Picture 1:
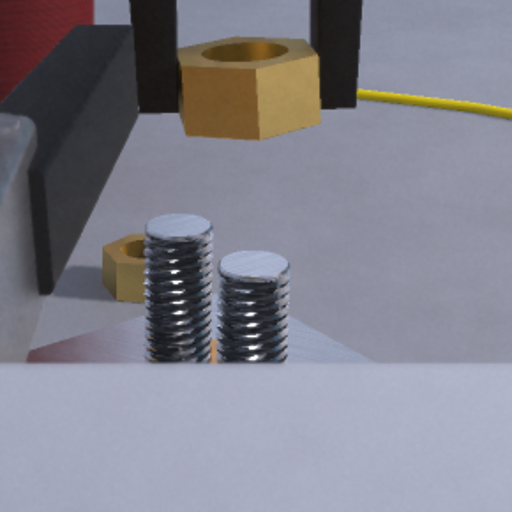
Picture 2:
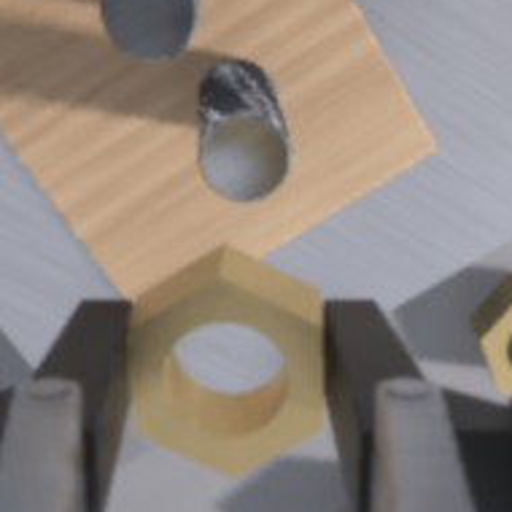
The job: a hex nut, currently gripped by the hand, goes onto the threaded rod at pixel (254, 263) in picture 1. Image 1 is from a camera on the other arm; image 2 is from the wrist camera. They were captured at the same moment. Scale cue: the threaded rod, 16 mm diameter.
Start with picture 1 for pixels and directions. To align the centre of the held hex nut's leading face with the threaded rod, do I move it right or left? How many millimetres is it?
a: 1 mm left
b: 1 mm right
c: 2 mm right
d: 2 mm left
c
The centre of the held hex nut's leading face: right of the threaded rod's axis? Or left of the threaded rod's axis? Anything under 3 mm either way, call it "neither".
neither
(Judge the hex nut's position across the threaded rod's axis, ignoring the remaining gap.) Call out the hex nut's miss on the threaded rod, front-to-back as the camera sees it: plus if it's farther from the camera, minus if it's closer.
-16 mm
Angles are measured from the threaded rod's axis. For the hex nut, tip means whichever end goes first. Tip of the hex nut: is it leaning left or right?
Right.
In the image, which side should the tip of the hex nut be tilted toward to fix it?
Left
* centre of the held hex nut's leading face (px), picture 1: (248, 120)
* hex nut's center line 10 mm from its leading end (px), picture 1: (246, 70)
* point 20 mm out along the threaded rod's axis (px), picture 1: (256, 174)
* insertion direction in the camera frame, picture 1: [-0.05, 0.97, 0.26]
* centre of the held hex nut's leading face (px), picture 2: (230, 340)
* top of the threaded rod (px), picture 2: (245, 158)
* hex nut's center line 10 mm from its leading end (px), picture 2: (227, 370)
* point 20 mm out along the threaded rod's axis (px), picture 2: (250, 195)
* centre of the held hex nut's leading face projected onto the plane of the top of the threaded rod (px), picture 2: (225, 251)
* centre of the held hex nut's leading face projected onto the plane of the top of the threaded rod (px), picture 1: (244, 295)
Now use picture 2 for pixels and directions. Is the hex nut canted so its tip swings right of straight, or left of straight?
Right
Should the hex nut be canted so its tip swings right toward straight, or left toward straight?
Left
